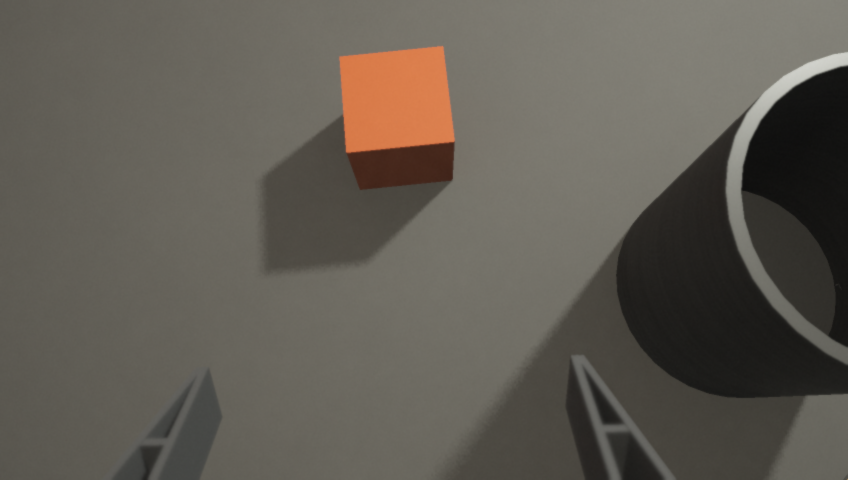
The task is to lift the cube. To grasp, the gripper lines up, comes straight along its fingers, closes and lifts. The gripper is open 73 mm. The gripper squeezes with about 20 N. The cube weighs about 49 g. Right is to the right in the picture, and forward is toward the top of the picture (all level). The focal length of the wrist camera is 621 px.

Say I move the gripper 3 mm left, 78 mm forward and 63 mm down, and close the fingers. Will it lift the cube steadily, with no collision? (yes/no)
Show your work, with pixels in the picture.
Open fingertips: [291, 159] and [506, 151]
Their height above the table: 42 mm
Way in: clear.
Between the pads: nothing. They close 6 mm short of it.
Answer: no

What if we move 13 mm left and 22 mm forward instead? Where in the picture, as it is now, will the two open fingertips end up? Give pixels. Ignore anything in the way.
[167, 287] and [503, 276]

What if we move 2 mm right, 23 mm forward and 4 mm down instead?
[240, 287] and [567, 276]
